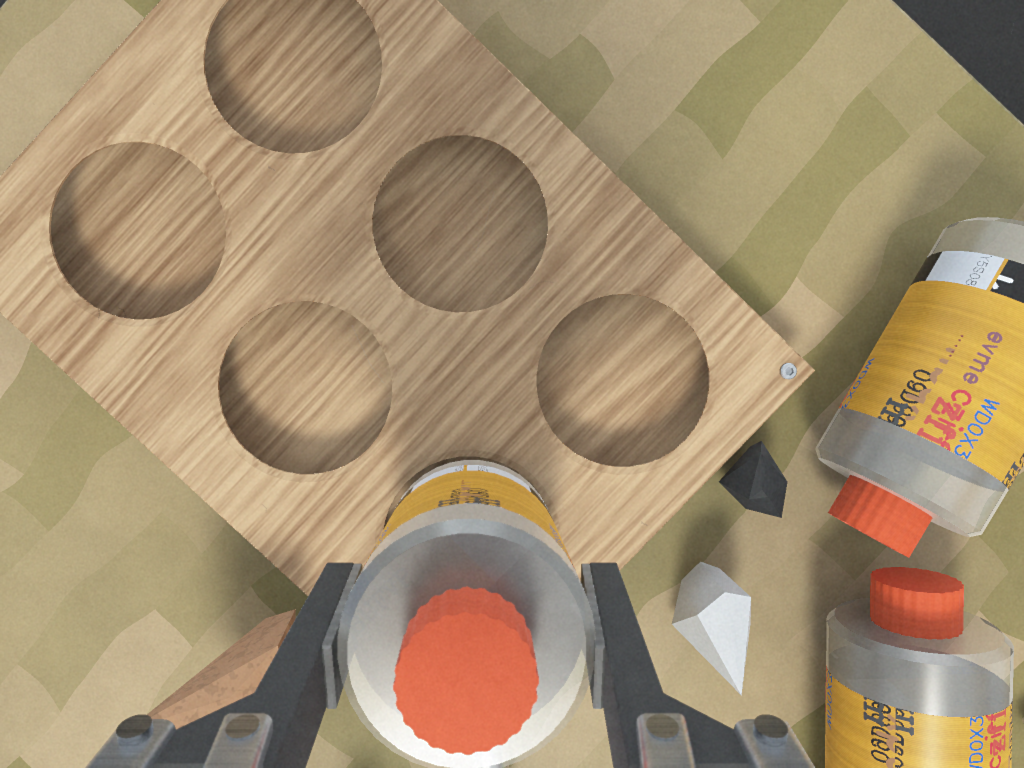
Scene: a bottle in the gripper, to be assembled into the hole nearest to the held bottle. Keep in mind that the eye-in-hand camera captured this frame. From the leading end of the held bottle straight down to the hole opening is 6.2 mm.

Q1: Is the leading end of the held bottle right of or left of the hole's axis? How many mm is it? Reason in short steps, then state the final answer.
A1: Leading end at (471, 540), hole at (468, 542)
Gap along the axis ≈ 6.2 mm
Pushed straight in, it lands at (472, 534)
Its miss has a component of 2.9 px right
Scale that way ≈ 3.63 px/mm
Offset = 2.9 / 3.63 = 0.8 mm
=> Right, 0.8 mm
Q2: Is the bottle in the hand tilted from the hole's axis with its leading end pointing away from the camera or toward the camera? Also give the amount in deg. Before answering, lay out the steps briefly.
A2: Leading end at (471, 540)
50 mm back along its center line: (469, 605)
If it were straight, that would be at (459, 608)
The difference has a component of 5.0 px toward the camera
At about 4.95 px/mm, that's 5.0 / 4.95 = 1.0 mm
Its tail end leans asin(1.0 / 50) = 1° that way, so its leading end points away from the camera
=> Away, 1°
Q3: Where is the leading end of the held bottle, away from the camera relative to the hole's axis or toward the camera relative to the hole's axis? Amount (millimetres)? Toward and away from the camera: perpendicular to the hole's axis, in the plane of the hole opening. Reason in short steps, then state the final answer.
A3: Leading end at (471, 540), hole at (468, 542)
Gap along the axis ≈ 6.2 mm
Pushed straight in, it lands at (472, 534)
Its miss has a component of 8.4 px toward the camera
Scale that way ≈ 3.58 px/mm
Offset = 8.4 / 3.58 = 2.3 mm
=> Toward, 2.3 mm
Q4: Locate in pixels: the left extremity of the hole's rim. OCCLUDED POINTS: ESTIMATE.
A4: (383, 527)
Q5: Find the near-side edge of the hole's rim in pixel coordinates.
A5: (483, 458)
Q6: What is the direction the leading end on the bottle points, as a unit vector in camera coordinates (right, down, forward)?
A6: [-0.05, -0.04, 1.00]
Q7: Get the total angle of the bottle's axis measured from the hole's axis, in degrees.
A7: 2°
